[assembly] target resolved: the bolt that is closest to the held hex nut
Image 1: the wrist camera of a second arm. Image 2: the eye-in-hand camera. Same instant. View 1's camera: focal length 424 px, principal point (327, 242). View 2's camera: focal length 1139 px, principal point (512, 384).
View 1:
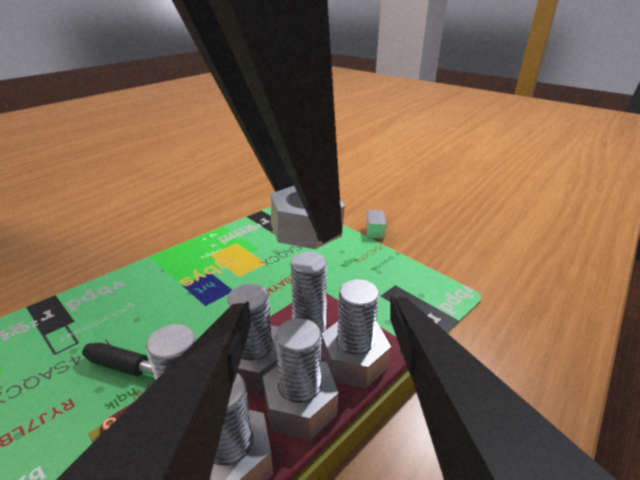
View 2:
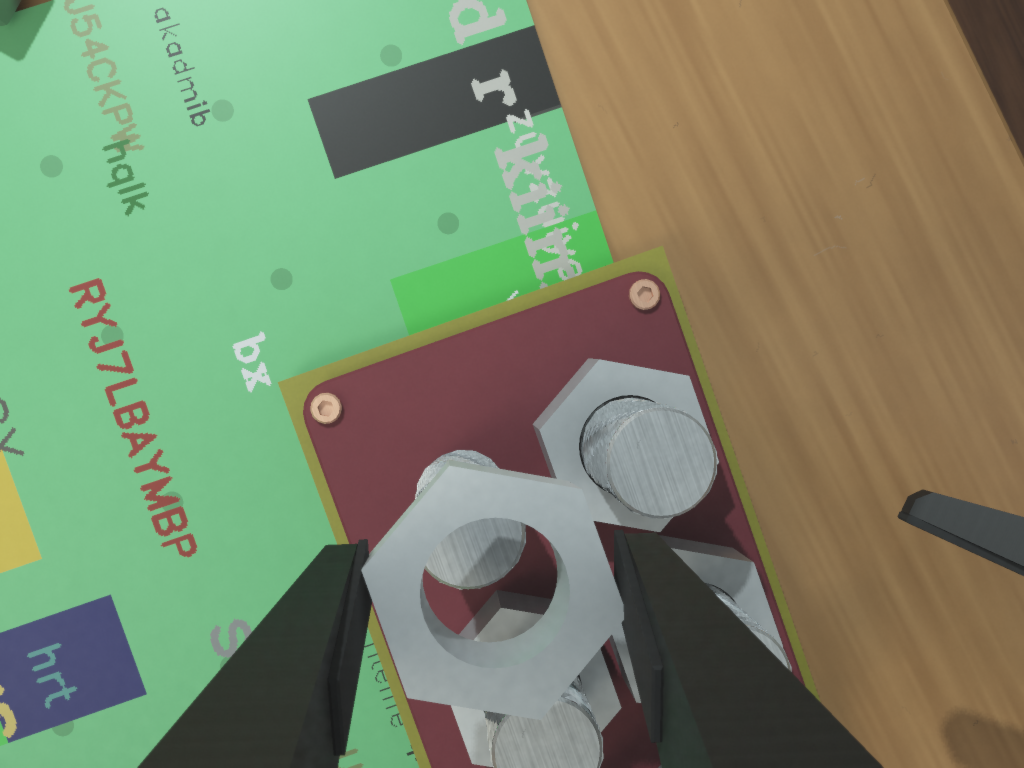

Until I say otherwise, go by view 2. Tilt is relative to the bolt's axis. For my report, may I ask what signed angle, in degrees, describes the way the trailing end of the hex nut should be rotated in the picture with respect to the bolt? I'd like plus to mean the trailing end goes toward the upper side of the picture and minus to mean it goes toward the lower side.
-3°
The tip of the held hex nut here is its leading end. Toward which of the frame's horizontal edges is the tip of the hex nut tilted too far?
Toward the bottom edge
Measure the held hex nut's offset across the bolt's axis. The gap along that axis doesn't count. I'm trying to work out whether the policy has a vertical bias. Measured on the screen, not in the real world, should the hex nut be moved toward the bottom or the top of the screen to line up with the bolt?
Top
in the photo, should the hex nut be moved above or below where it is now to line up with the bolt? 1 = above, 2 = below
1
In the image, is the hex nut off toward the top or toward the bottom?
Bottom
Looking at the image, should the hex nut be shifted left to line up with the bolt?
Yes
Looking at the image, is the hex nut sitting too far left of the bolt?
No
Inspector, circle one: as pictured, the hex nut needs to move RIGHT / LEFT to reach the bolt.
Left
